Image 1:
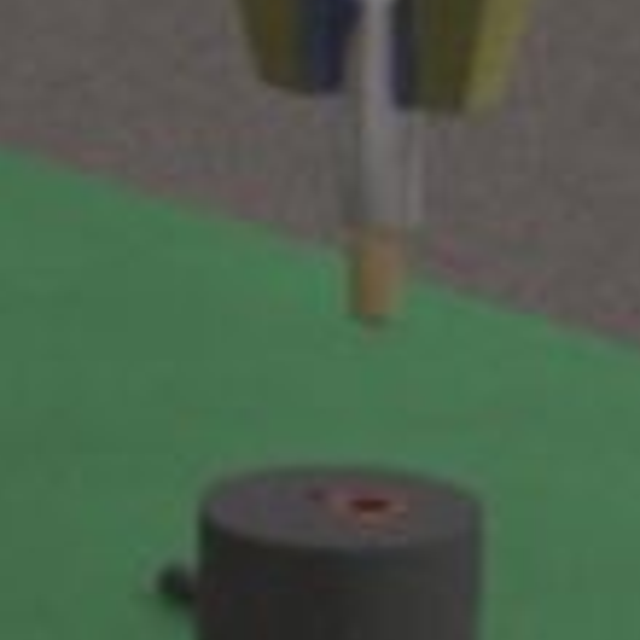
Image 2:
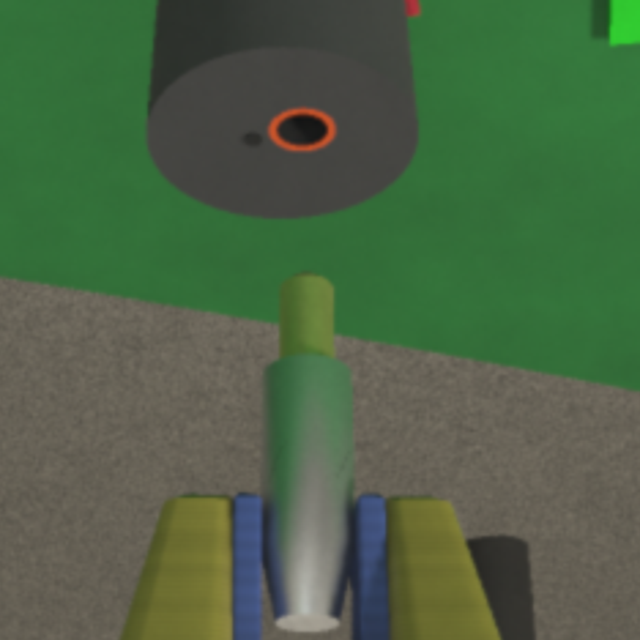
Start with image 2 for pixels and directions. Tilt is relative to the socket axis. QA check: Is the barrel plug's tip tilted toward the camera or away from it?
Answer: The tip is tilted 2° away from the camera.
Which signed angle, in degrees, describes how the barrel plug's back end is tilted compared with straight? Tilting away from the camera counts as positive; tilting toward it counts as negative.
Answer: -2°
